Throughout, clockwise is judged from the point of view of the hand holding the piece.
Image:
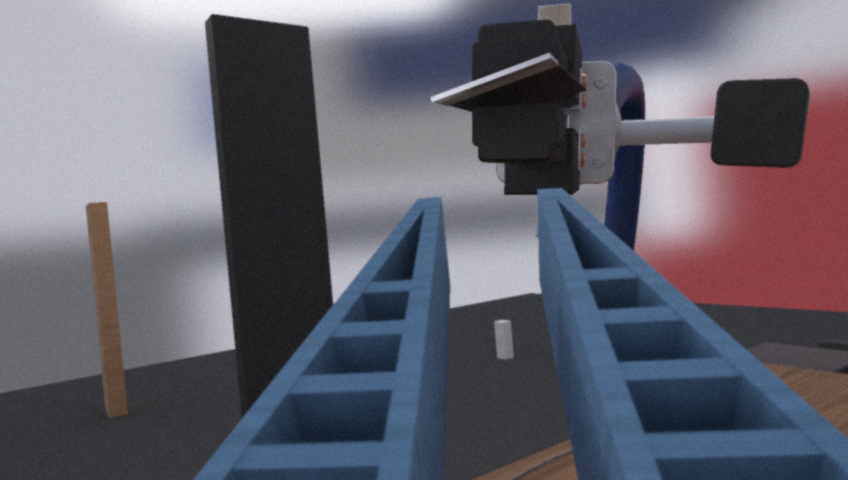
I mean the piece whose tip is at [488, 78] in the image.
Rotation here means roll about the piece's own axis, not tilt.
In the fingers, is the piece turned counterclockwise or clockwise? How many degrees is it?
clockwise, 16°
